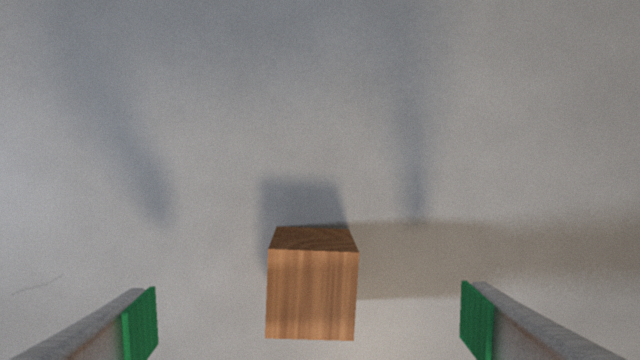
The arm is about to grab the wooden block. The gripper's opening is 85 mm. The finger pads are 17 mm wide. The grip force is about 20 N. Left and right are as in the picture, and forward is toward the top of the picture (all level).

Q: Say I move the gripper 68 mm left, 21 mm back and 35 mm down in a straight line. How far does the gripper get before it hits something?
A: About 34 mm
